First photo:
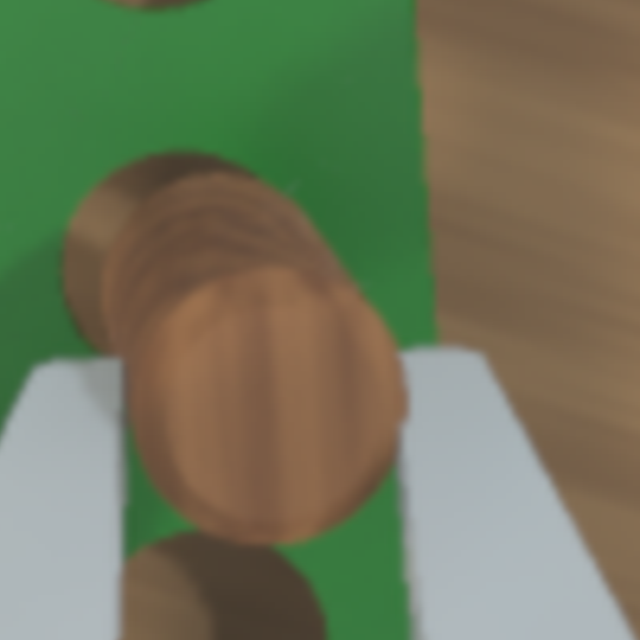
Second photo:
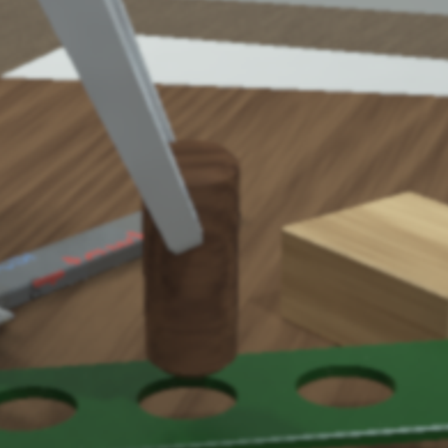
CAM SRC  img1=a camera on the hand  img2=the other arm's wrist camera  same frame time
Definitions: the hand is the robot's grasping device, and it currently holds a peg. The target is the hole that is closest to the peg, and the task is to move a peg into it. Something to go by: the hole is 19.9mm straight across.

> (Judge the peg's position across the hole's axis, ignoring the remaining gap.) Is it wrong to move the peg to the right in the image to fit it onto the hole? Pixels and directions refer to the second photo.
Yes
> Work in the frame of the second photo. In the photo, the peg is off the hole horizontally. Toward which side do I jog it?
The left side
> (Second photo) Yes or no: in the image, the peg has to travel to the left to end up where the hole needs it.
Yes
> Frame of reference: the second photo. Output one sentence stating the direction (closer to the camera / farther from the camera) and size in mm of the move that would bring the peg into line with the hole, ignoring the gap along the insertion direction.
Move it 2.7 mm farther from the camera.
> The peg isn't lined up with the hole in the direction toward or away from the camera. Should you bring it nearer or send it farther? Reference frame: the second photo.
Farther
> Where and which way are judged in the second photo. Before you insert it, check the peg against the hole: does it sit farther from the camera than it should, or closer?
Closer
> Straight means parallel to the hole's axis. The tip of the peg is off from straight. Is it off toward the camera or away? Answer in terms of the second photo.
away
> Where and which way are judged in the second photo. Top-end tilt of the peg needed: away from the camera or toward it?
The top end needs tilting 5.9° away from the camera.
